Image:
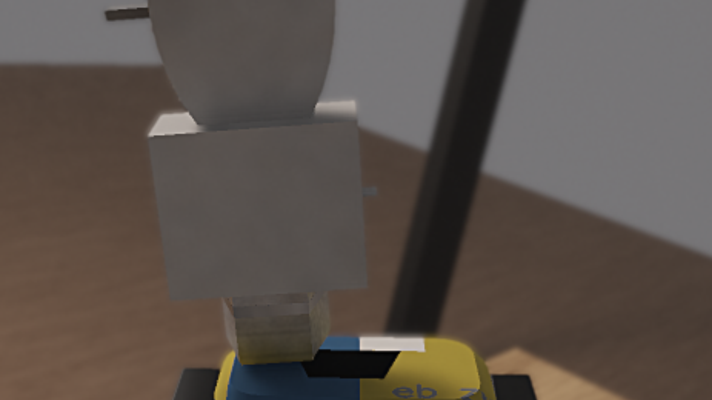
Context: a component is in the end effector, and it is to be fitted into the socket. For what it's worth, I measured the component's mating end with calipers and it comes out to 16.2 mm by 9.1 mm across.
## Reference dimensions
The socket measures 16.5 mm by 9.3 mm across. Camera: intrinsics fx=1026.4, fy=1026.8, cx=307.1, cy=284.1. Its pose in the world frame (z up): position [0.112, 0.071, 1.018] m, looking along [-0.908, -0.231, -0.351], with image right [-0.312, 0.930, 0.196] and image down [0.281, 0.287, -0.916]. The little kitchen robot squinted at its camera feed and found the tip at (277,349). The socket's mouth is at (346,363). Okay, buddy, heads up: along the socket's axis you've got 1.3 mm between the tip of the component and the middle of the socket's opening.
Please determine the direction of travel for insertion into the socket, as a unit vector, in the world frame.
[-0.09, 0.18, -0.98]
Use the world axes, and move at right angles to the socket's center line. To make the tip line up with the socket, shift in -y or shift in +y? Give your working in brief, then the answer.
Move right ≈ 10.3 mm, along [-0.31, 0.93, 0.20]
Move away from the camera ≈ -2.0 mm, along [-0.95, -0.32, 0.02]
y: 10.3 × 0.93 + -2.0 × -0.32 = 10.2 mm
Answer: +y
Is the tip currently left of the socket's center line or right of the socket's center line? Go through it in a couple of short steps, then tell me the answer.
Tip at (277,349), socket at (346,363)
Gap along the axis ≈ 1.3 mm
Pushed straight in, it lands at (277,357)
Its miss has a component of 68.7 px left
Scale that way ≈ 6.68 px/mm
Offset = 68.7 / 6.68 = 10.3 mm
Answer: left
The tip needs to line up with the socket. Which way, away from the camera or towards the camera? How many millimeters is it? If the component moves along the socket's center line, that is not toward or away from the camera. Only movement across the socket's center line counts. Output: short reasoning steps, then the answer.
Tip at (277,349), socket at (346,363)
Gap along the axis ≈ 1.3 mm
Pushed straight in, it lands at (277,357)
Its miss has a component of 5.9 px away from the camera
Scale that way ≈ 2.99 px/mm
Offset = 5.9 / 2.99 = 2.0 mm
Answer: towards, 2.0 mm
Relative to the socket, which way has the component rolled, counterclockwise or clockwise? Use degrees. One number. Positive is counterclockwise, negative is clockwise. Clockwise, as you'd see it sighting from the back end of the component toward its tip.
2
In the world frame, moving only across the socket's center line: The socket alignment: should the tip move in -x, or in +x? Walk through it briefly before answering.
Move right ≈ 10.3 mm, along [-0.31, 0.93, 0.20]
Move away from the camera ≈ -2.0 mm, along [-0.95, -0.32, 0.02]
x: 10.3 × -0.31 + -2.0 × -0.95 = -1.3 mm
Answer: -x
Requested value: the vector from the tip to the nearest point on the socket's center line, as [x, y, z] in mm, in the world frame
[-1.3, 10.2, 2.0]
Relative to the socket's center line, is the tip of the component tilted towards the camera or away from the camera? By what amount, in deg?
0 degrees
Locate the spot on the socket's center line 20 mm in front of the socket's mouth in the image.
(348,236)
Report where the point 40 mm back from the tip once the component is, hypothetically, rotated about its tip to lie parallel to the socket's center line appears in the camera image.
(273,83)
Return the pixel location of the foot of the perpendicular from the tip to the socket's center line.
(346,355)
